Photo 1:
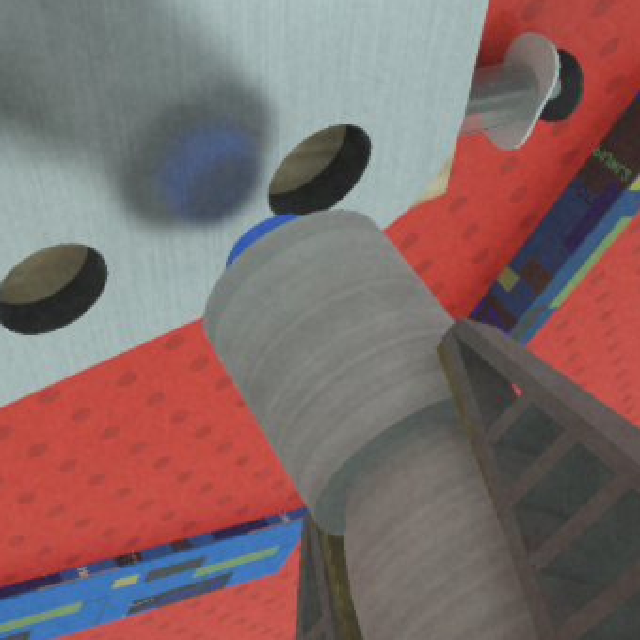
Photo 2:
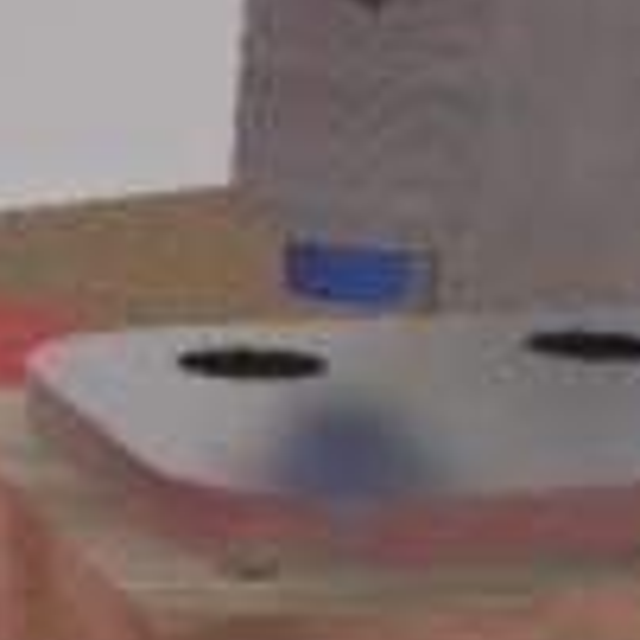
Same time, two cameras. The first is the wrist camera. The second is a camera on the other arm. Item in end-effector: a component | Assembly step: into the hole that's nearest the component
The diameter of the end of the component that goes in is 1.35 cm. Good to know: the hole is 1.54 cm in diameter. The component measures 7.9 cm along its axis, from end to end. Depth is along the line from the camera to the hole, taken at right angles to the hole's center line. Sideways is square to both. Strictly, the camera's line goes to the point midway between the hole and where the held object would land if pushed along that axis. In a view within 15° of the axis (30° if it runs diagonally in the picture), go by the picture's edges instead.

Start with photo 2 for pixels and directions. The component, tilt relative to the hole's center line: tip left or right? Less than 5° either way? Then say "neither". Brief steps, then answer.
Tip at (344, 292)
20 mm back along its center line: (361, 100)
If it were straight, that would be at (351, 99)
The difference has a component of 10.4 px right
At about 9.71 px/mm, that's 10.4 / 9.71 = 1.1 mm
Its rear end leans asin(1.1 / 20) = 3° that way, so its tip points left
So: neither
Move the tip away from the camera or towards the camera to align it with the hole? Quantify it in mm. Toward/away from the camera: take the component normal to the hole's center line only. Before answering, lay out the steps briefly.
Photo 2: tip at (344, 292), hole at (251, 363)
Photo 1: tip at (269, 252), hole at (319, 174)
Let g be the gap along the axis, d the offset away from photo 2's camera, and s the offset to the right in photo 2
s ≈ 9.4 mm
In photo 2 it looks 7.6 mm out along the axis: 0.98 g + 0.21 d = 7.6
In photo 1 it looks -11.3 mm across the axis (right is positive): -0.77 d - 0.64 s = -11.3
Solving: g = 6.3 mm, d = 6.9 mm
So: 6.9 mm towards
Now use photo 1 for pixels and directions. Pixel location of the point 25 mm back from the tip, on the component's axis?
(364, 391)
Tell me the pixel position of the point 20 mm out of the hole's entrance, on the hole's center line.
(403, 273)
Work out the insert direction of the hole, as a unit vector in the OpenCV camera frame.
[-0.42, -0.74, 0.53]
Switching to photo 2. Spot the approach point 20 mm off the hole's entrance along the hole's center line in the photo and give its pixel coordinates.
(257, 167)
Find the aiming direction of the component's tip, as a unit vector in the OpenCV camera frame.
[-0.09, 0.97, 0.21]
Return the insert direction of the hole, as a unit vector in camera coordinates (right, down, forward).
[-0.03, 0.98, 0.20]
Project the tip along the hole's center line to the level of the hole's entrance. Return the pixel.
(342, 352)
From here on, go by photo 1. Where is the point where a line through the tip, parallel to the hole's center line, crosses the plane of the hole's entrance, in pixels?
(246, 221)
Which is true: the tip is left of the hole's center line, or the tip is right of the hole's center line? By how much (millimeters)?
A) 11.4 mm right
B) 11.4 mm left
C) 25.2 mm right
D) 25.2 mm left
B
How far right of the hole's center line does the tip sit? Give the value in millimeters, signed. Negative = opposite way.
-11.4
